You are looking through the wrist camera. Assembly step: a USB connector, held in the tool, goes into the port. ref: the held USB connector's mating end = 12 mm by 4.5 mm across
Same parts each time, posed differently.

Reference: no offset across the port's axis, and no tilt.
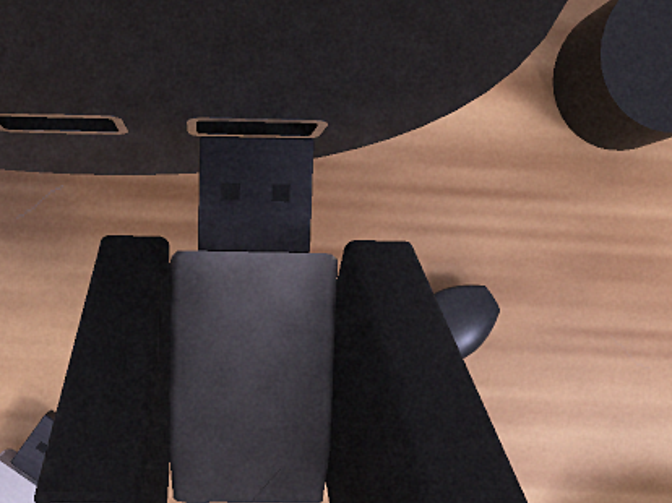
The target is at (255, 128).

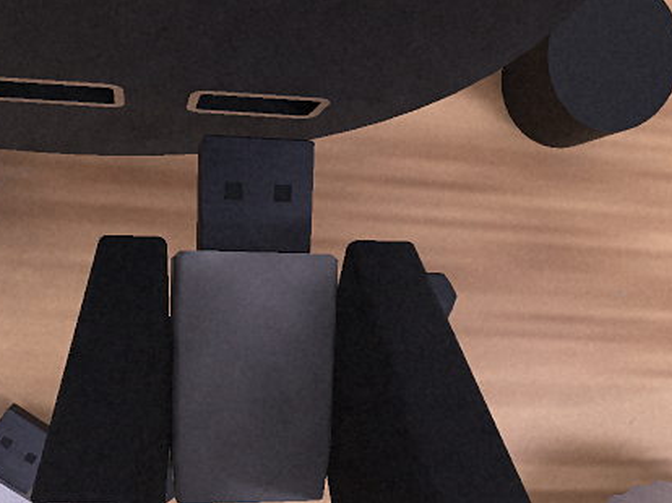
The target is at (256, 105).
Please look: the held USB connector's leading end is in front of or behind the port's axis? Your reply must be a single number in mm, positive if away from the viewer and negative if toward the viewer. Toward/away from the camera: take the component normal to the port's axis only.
0.3

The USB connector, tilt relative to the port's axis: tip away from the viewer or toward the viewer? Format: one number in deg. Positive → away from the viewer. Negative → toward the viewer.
0.0

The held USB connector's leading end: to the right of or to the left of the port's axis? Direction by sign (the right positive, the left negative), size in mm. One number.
-0.1

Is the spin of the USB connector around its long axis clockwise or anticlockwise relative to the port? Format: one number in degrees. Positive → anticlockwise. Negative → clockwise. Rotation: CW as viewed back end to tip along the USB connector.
0.0

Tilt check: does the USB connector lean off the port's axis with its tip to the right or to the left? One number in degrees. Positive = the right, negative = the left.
0.0

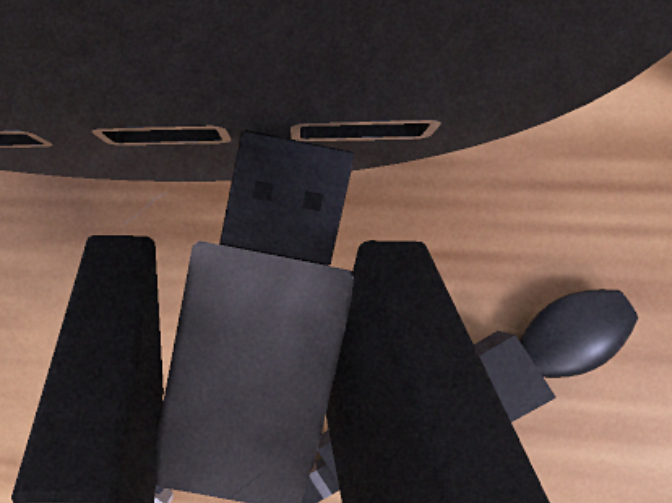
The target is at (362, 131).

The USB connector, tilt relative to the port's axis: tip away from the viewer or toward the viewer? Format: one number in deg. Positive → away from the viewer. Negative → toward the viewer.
-0.1

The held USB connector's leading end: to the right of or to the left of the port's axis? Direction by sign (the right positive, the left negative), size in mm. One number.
-6.8

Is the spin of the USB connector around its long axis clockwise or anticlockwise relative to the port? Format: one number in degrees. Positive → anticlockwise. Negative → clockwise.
-9.9

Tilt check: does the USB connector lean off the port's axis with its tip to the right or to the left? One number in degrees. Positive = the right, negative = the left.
10.1

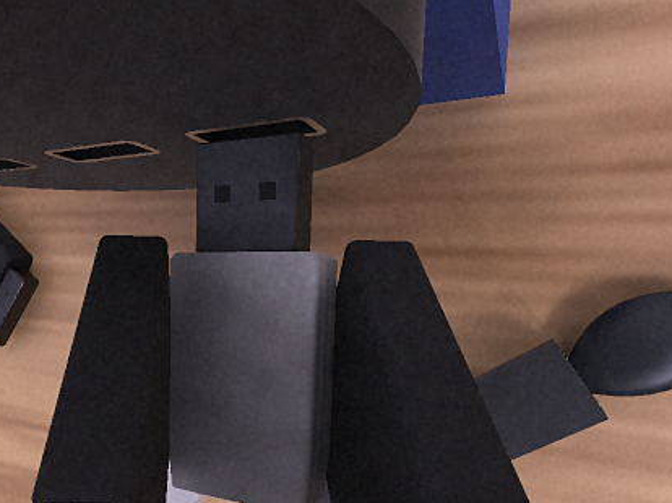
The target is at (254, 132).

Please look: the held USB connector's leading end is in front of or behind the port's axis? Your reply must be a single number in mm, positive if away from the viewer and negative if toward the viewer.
-0.2

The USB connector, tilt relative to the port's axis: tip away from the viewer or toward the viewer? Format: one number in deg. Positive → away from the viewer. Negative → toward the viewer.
0.1

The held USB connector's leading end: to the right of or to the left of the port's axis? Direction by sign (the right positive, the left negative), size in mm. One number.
0.1

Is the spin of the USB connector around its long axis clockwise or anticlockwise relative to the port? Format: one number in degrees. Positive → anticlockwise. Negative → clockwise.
0.0

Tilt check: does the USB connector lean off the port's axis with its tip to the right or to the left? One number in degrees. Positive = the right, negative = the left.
0.0

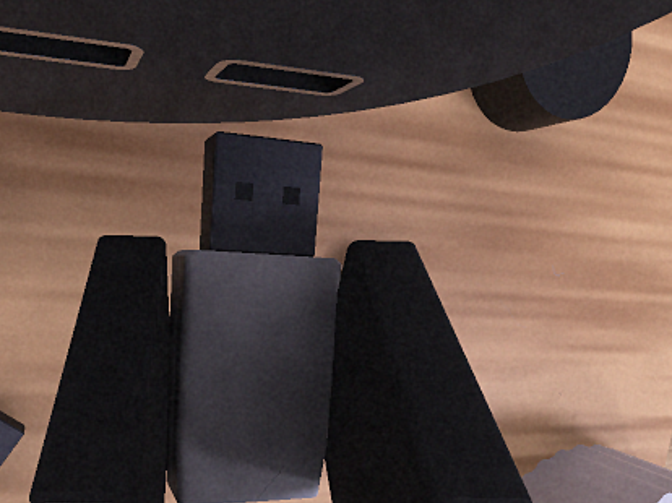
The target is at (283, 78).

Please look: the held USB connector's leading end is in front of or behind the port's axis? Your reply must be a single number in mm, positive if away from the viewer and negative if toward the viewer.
4.8

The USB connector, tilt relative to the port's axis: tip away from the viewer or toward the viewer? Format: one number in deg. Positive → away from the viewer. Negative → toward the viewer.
2.0

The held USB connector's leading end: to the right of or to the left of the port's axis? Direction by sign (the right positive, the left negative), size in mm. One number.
-1.7

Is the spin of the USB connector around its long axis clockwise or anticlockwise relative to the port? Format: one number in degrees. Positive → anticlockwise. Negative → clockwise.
0.6

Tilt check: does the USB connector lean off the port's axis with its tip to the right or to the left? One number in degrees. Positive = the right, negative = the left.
0.6

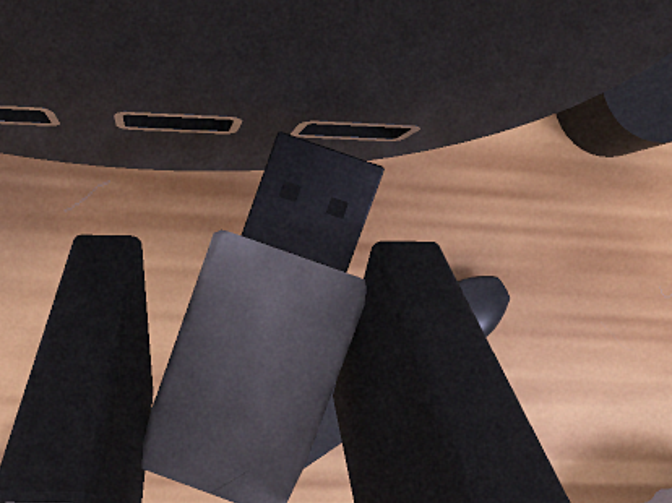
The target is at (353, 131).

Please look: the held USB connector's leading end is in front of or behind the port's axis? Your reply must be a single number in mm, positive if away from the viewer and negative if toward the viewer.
-8.1

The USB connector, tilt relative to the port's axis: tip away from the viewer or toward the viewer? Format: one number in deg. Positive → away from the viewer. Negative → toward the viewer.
6.2

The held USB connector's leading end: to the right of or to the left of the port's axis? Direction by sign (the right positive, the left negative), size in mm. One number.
-2.7

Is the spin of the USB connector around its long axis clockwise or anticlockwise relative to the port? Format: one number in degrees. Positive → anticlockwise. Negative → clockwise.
8.8

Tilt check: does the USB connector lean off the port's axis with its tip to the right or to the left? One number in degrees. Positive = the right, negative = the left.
17.6

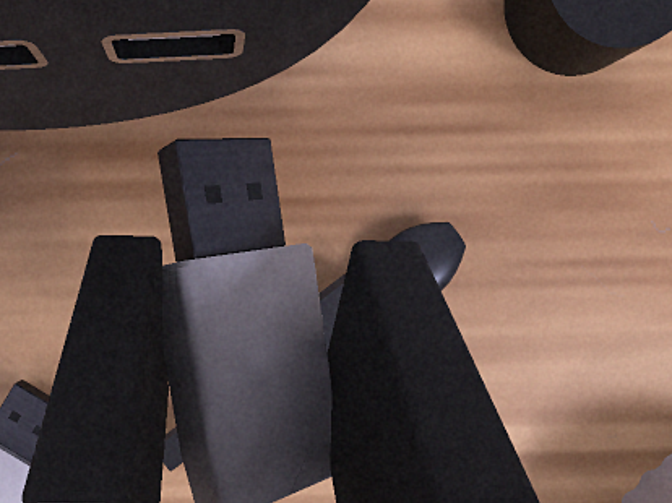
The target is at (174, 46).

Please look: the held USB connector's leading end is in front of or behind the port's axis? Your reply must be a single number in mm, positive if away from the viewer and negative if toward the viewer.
-0.1

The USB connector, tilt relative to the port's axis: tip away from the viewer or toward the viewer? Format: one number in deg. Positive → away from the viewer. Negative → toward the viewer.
-0.5

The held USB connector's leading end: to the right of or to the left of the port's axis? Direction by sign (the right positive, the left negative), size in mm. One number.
3.7

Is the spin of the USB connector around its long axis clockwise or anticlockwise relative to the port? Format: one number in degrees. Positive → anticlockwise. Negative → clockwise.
-30.9

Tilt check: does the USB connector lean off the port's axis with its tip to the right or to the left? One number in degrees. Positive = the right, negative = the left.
-6.2
